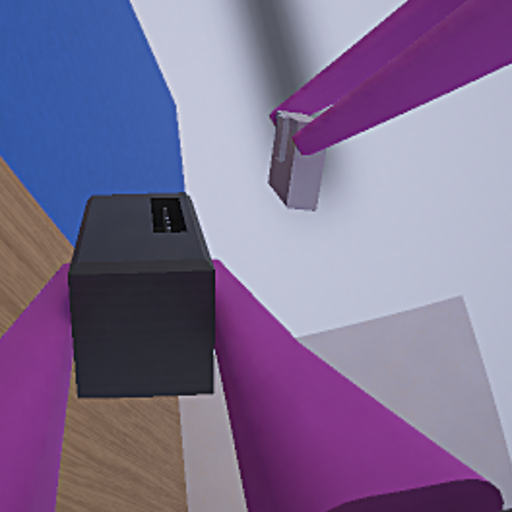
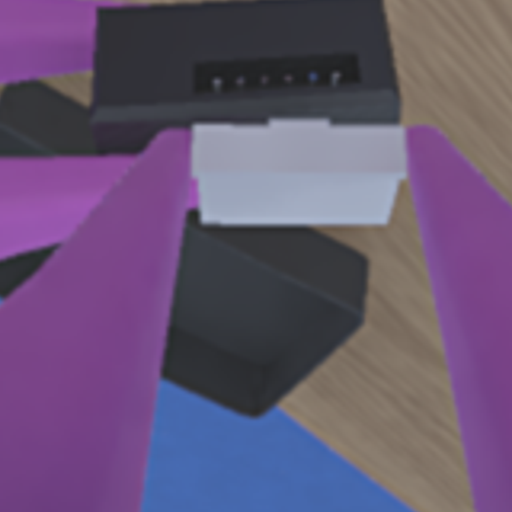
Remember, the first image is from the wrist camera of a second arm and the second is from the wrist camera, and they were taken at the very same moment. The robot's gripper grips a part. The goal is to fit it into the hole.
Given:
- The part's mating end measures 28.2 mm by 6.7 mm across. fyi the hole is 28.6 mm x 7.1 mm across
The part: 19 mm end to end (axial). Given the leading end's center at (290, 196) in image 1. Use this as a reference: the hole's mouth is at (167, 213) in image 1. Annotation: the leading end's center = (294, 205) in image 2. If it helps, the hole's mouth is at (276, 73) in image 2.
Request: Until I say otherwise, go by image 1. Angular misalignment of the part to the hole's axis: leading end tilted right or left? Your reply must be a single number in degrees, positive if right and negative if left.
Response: -8

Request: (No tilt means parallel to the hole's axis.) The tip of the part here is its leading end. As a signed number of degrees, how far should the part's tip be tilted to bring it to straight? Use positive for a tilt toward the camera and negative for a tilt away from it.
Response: -4°

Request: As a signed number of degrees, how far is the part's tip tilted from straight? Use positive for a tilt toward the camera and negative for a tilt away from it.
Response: +4°

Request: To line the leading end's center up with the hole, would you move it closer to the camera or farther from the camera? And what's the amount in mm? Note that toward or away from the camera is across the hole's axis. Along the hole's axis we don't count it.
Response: closer, 5.0 mm

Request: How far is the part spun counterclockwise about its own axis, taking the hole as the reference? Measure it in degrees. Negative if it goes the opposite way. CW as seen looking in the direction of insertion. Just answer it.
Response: -4
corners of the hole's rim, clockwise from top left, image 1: (150, 198), (178, 197), (187, 231), (153, 233)
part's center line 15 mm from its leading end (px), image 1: (299, 133)
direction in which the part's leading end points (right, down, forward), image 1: [-0.12, 0.99, 0.10]
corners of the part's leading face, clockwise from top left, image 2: (203, 184), (384, 185), (386, 224), (201, 223)
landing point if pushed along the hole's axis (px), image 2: (294, 214)
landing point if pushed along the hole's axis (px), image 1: (289, 207)
